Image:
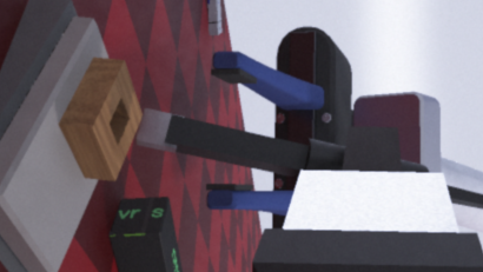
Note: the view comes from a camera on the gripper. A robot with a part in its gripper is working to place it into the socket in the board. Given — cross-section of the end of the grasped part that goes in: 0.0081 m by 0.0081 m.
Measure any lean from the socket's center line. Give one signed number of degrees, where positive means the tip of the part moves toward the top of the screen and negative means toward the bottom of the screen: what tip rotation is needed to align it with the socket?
-7.2
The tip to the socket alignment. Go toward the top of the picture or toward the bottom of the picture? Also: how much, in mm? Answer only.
0.8 mm up
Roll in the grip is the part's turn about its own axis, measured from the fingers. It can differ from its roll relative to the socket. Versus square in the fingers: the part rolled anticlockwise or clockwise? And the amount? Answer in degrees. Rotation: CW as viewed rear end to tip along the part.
28.3 degrees clockwise
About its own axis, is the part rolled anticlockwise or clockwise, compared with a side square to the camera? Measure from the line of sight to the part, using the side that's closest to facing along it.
clockwise
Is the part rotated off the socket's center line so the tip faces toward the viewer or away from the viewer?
toward
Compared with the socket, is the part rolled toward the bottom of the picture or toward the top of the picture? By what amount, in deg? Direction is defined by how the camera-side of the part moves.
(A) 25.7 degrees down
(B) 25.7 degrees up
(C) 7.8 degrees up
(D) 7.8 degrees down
A
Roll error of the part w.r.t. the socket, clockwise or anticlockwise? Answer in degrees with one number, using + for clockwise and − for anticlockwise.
-25.7
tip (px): (140, 126)
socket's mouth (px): (119, 121)
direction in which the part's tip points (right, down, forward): [-0.93, -0.24, -0.27]
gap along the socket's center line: 4.6 mm
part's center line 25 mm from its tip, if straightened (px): (240, 136)
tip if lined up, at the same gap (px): (138, 122)
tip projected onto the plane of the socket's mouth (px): (121, 124)
